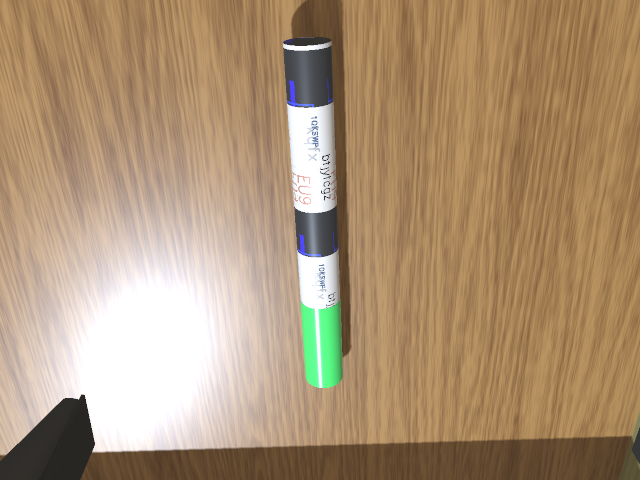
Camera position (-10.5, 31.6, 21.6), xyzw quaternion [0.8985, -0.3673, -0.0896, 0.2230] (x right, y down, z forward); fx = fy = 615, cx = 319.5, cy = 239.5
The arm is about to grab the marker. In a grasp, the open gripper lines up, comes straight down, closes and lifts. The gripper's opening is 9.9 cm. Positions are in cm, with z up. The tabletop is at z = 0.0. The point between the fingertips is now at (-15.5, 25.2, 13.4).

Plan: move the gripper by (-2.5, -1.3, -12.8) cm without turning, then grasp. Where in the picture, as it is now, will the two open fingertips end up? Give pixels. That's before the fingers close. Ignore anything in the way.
(188, 228) and (445, 232)

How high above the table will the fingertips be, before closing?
0.6 cm

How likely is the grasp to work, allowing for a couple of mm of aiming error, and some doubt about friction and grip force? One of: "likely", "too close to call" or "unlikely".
likely
